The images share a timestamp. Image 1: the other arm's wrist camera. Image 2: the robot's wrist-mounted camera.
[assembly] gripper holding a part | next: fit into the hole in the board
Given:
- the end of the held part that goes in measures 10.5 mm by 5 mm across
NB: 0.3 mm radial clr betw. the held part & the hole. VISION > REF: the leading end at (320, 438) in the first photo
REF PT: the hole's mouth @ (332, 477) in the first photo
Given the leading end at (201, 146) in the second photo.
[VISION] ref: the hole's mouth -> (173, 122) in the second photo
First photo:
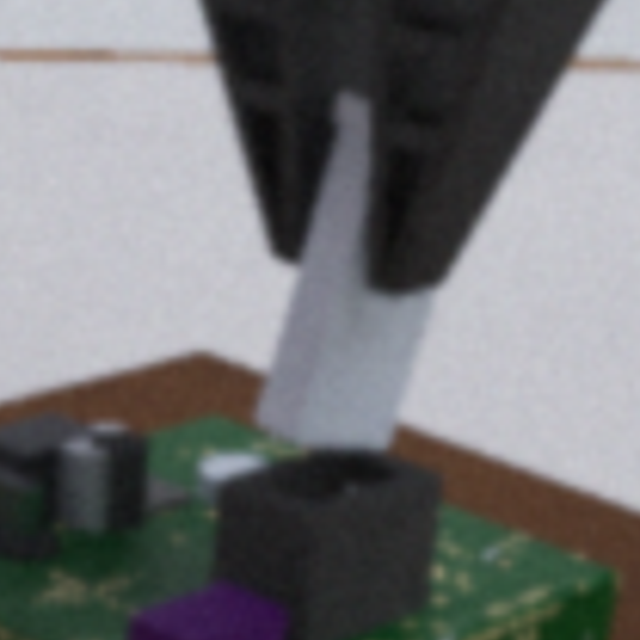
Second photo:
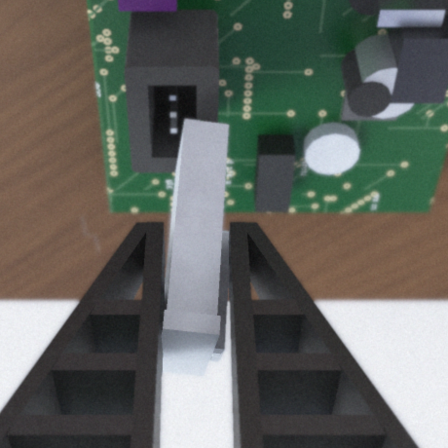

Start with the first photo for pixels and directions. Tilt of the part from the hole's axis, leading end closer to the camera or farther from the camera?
Closer
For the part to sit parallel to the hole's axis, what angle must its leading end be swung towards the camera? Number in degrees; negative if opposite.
-8
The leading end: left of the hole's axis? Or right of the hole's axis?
Left
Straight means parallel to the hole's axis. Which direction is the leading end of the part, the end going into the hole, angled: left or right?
left
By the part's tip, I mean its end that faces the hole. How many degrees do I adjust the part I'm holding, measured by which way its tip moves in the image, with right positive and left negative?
11°
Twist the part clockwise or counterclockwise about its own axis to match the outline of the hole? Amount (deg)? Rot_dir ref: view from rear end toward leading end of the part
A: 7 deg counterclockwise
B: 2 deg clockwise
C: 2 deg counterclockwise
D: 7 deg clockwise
A
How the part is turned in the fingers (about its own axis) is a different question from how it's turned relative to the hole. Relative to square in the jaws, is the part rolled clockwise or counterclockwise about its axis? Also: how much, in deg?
7 deg clockwise
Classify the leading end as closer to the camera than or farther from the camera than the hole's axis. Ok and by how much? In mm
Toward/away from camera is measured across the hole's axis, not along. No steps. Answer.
3.7 mm farther
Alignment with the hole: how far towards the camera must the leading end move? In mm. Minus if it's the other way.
3.7
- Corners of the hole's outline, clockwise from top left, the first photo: (259, 482), (351, 453), (404, 473), (312, 504)
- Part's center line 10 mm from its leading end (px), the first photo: (357, 317)
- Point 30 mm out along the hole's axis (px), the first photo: (373, 91)
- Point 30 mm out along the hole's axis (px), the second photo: (166, 331)
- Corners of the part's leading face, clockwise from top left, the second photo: (184, 116), (228, 122), (216, 173), (175, 168)
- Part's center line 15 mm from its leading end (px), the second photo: (192, 258)
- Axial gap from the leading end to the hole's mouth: 1.9 mm
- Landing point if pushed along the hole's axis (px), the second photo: (201, 136)
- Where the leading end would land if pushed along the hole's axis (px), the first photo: (318, 460)
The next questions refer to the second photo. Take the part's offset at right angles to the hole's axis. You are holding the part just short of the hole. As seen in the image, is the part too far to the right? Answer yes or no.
Yes
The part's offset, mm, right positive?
3.4 mm
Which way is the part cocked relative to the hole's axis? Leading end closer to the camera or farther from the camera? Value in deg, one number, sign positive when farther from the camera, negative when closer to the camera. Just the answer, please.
-13
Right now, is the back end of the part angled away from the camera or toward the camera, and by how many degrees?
Away from the camera, 13 degrees
